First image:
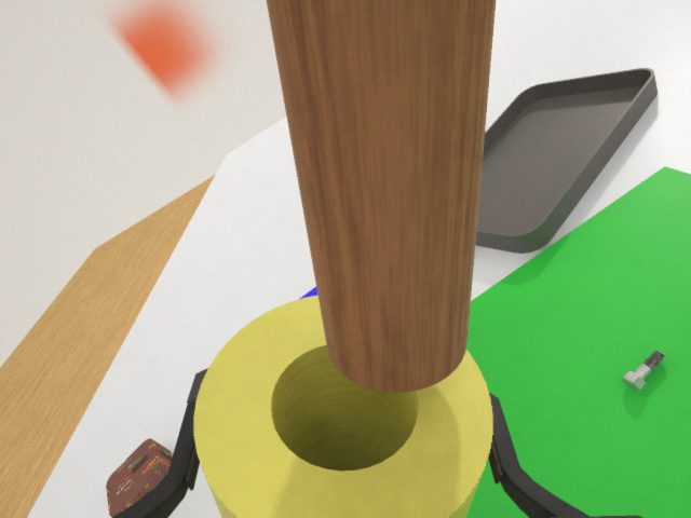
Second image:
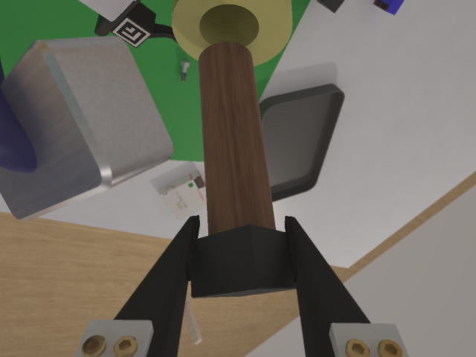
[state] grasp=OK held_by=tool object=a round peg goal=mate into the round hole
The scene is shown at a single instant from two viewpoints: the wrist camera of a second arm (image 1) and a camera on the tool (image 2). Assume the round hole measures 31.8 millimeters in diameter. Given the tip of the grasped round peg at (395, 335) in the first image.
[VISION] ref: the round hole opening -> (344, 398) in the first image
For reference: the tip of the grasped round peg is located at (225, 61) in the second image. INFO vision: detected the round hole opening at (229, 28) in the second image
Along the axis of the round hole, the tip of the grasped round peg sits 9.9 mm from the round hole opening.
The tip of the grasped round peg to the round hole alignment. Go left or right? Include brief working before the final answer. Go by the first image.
Tip at (395, 335), round hole at (344, 398)
Gap along the axis ≈ 9.9 mm
Pushed straight in, it lands at (392, 364)
Its miss has a component of 46.3 px right
Scale that way ≈ 4.45 px/mm
Offset = 46.3 / 4.45 = 10.4 mm
So: left
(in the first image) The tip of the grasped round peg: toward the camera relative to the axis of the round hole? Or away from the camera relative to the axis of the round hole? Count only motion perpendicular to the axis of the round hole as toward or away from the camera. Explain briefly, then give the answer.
The first image: tip at (395, 335), round hole at (344, 398)
The second image: tip at (225, 61), round hole at (229, 28)
Let g be the gap along the axis, d the offset away from the first image's camera, and s the offset to the right in the first image
s ≈ 10.4 mm
In the first image it looks 13.2 mm out along the axis: 0.57 g + 0.82 d - 0.07 s = 13.2
In the second image it looks -1.7 mm across the axis (right is positive): 0.63 d - 0.78 s = -1.7
Solving: g = 9.8 mm, d = 10.2 mm
So: away
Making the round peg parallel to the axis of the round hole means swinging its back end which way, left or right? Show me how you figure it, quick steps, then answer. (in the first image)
Tip at (395, 335)
50 mm back along its center line: (384, 106)
If it were straight, that would be at (417, 109)
The difference has a component of 32.3 px left
At about 6.57 px/mm, that's 32.3 / 6.57 = 4.9 mm
Its back end leans asin(4.9 / 50) = 6° that way, so its tip points right
So: right
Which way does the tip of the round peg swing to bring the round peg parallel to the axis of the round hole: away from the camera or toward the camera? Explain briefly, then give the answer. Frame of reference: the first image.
Tip at (395, 335)
50 mm back along its center line: (384, 106)
If it were straight, that would be at (417, 109)
The difference has a component of 4.0 px away from the camera
At about 2.25 px/mm, that's 4.0 / 2.25 = 1.8 mm
Its back end leans asin(1.8 / 50) = 2° that way, so its tip points toward the camera
So: away
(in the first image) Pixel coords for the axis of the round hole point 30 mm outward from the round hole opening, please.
(343, 296)
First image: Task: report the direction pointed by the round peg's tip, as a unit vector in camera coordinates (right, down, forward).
[0.10, 0.81, 0.58]
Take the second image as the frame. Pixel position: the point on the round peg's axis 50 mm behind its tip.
(233, 140)
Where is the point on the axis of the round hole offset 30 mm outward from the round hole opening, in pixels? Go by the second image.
(228, 75)
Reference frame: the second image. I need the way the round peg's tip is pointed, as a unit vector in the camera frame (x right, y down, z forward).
[-0.09, -0.92, 0.38]
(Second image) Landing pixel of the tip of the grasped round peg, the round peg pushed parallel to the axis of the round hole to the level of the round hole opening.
(225, 47)
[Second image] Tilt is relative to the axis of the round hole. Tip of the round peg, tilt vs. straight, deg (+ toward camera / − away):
-2°
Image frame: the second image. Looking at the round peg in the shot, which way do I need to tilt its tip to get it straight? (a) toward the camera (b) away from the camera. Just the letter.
a
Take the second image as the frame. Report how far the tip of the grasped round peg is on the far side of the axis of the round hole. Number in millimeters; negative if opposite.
14.4
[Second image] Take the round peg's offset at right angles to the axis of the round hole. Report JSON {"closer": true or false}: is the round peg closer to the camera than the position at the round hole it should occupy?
{"closer": false}
